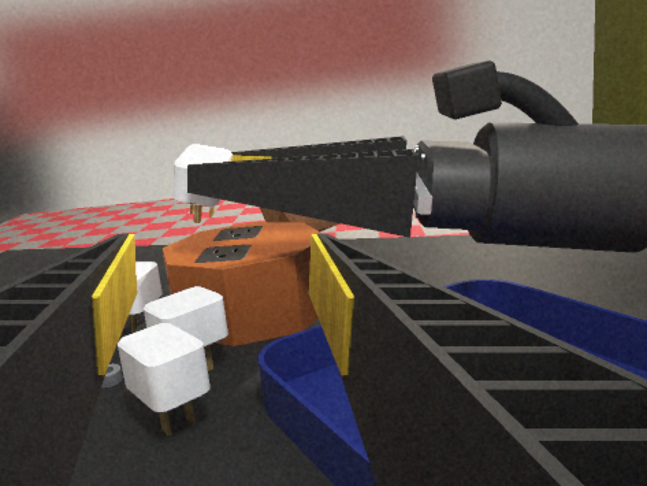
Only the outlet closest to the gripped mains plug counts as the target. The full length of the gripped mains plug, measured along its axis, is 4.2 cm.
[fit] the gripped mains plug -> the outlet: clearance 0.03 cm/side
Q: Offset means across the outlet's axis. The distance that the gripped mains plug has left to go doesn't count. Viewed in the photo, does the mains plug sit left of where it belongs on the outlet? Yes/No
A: Yes

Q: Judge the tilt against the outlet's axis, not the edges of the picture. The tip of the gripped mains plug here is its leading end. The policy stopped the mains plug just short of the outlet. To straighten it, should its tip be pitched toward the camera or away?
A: Its tip should be pitched toward the camera.

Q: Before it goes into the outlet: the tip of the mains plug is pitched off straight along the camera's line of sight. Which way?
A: Away from the lens

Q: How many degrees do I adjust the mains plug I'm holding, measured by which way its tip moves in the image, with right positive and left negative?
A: 12°

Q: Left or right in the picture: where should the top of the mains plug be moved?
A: Left

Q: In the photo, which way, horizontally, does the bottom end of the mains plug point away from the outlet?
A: Left

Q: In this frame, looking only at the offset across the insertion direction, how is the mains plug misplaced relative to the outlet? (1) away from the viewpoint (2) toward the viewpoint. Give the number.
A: 1

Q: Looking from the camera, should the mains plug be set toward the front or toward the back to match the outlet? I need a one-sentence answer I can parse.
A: It should be set toward the front.
